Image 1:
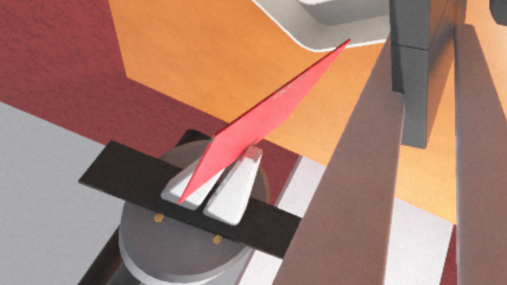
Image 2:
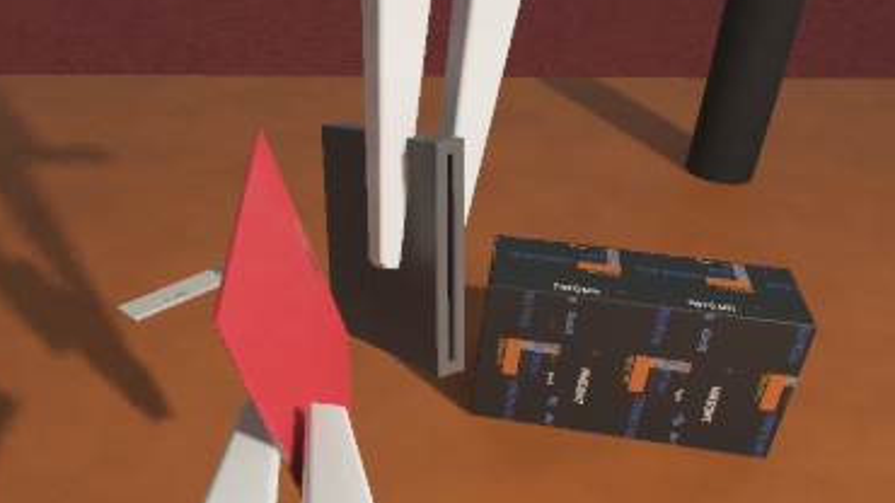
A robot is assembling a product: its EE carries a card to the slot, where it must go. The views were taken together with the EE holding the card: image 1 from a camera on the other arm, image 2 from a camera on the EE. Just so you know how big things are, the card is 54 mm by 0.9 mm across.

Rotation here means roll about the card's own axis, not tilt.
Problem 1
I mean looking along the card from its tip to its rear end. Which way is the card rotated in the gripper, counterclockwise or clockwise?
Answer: Clockwise
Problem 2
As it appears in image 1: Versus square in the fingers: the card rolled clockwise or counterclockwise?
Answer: Clockwise
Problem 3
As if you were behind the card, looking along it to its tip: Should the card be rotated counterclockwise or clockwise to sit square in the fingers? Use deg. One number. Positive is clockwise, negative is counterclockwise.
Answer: 25
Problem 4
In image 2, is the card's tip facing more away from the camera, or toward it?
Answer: Away
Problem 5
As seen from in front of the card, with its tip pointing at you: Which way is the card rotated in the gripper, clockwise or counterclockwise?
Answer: Clockwise
